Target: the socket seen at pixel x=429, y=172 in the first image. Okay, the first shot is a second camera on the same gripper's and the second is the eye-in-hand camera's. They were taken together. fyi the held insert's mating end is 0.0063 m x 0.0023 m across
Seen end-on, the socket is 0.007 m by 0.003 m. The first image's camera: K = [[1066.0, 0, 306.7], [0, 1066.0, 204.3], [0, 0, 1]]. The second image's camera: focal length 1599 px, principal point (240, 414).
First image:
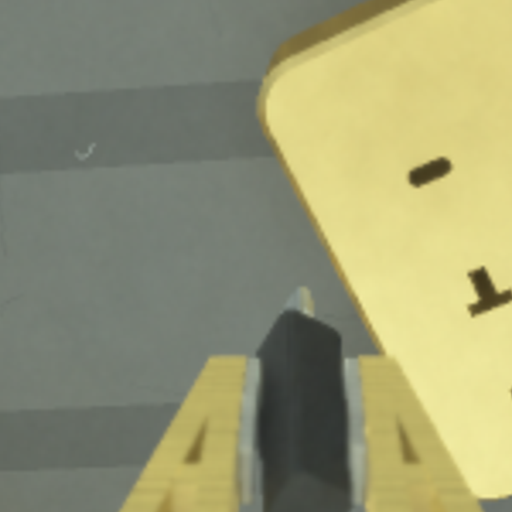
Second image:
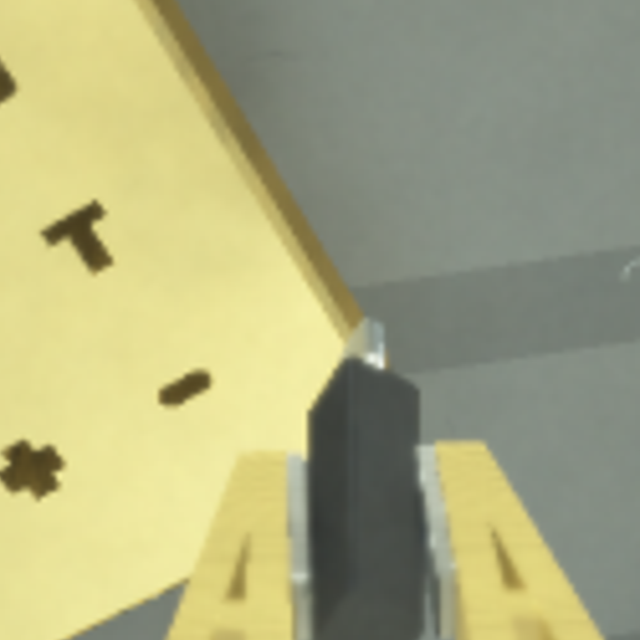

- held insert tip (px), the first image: (294, 299)
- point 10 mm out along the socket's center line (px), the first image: (433, 196)
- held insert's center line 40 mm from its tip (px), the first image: (305, 460)
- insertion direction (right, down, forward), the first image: [0.05, -0.37, 0.93]
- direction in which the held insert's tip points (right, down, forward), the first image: [-0.04, -0.34, 0.94]
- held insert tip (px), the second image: (360, 333)
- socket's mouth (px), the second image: (185, 388)
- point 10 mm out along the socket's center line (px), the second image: (185, 431)
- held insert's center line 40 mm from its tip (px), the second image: (366, 567)
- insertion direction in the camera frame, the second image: [-0.03, -0.49, 0.87]
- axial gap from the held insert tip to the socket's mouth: 16 mm
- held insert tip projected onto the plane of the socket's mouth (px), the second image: (346, 270)
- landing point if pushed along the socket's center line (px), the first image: (300, 252)

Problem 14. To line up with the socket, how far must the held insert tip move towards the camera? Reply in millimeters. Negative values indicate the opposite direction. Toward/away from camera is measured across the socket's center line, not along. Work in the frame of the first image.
13

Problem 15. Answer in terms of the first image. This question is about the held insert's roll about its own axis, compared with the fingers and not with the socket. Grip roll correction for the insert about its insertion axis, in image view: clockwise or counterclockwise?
counterclockwise

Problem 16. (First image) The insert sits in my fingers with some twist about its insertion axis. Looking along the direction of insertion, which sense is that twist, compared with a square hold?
Clockwise

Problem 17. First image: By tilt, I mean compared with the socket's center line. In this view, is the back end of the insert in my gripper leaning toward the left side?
No

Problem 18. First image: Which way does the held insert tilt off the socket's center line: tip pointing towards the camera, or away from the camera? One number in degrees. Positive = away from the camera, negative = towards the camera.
2

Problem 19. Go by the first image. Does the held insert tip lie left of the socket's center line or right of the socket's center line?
left

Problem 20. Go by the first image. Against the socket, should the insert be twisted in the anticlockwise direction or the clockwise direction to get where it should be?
clockwise

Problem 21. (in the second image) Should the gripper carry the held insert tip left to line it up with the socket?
yes

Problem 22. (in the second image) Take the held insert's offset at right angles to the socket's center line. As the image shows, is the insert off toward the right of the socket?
Yes
